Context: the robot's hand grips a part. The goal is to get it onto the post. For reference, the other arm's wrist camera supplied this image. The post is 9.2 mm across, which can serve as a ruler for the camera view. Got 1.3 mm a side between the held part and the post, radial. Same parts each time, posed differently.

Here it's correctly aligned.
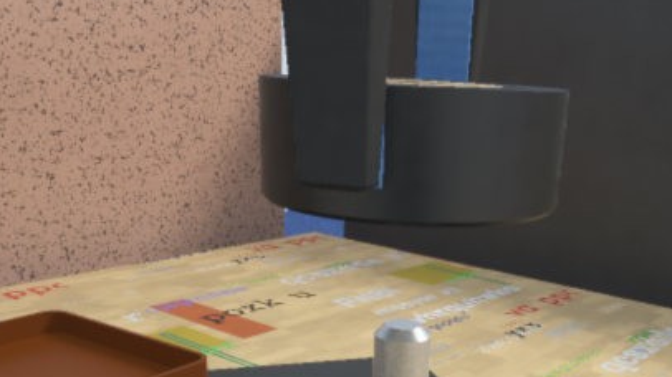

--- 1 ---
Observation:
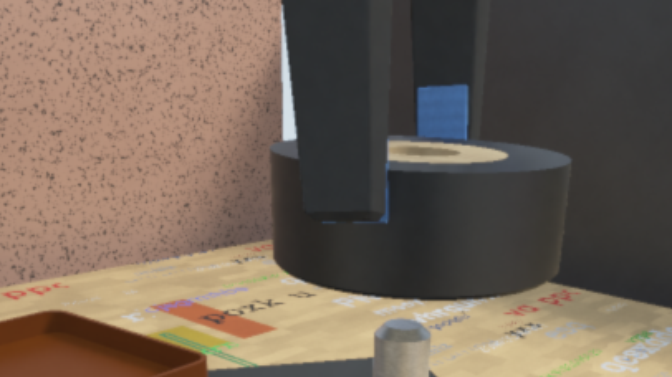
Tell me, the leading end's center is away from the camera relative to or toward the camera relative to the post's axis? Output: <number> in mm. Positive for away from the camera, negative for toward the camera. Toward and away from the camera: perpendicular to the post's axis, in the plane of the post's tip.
0.0

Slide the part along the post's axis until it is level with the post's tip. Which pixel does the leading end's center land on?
(412, 324)

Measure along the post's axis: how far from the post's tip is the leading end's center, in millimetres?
10.2 mm

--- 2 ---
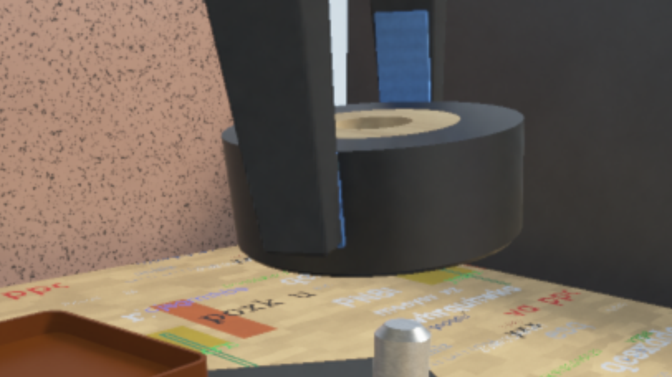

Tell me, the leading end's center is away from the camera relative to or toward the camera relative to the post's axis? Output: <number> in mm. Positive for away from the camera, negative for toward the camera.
2.5

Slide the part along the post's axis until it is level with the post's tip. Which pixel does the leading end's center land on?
(377, 318)

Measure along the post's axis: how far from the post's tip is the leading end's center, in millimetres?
13.9 mm

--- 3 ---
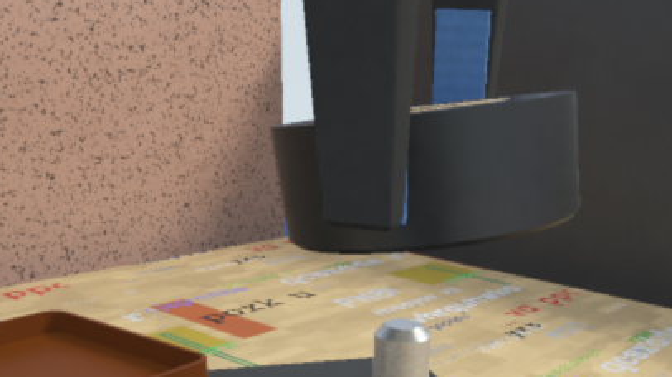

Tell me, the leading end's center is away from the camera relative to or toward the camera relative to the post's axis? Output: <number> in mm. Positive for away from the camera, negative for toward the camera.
-0.4

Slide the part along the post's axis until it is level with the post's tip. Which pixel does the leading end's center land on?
(427, 326)

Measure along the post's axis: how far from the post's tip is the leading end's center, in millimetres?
16.2 mm

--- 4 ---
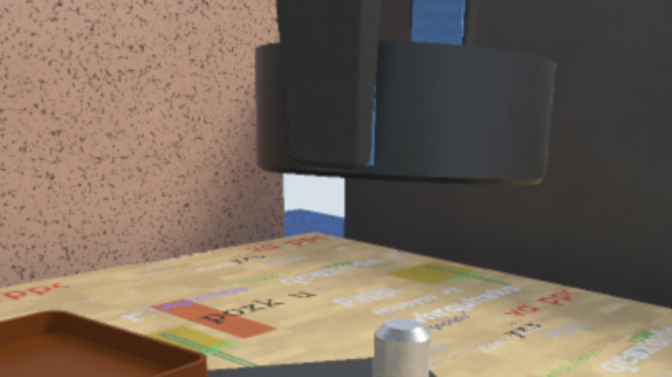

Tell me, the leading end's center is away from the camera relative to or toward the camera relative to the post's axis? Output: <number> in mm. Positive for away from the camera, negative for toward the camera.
4.2

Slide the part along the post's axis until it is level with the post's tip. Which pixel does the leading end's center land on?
(395, 316)

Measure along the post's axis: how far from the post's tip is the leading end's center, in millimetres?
22.5 mm

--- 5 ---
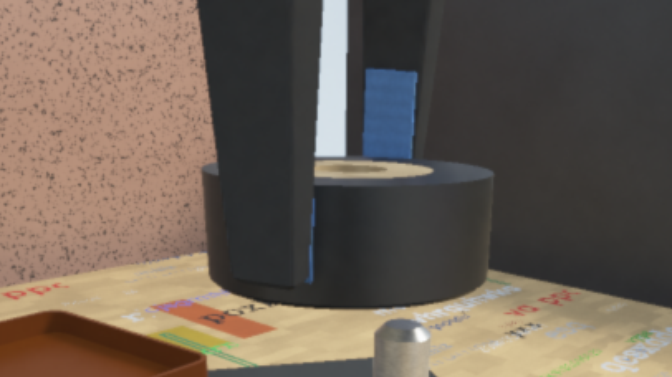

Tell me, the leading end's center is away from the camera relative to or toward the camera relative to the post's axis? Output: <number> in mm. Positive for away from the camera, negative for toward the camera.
3.2

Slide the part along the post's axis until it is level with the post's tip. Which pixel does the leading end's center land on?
(349, 316)

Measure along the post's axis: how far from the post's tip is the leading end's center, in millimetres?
6.8 mm

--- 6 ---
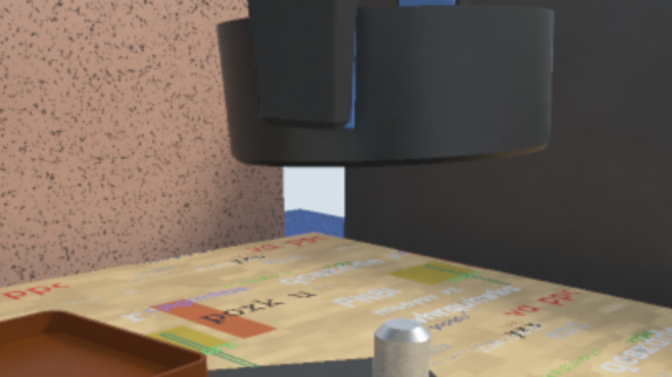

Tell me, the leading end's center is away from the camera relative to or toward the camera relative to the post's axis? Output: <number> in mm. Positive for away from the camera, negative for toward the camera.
-6.4

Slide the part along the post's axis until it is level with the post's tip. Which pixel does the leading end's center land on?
(384, 335)

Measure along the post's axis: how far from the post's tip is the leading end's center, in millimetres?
27.1 mm

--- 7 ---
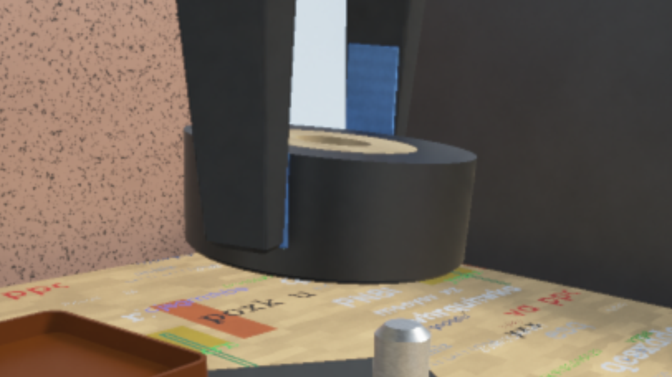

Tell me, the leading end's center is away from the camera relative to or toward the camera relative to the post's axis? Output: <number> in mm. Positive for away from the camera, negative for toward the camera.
5.1

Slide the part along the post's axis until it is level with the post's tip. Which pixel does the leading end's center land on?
(326, 312)

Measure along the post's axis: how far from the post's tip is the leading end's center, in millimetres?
10.6 mm
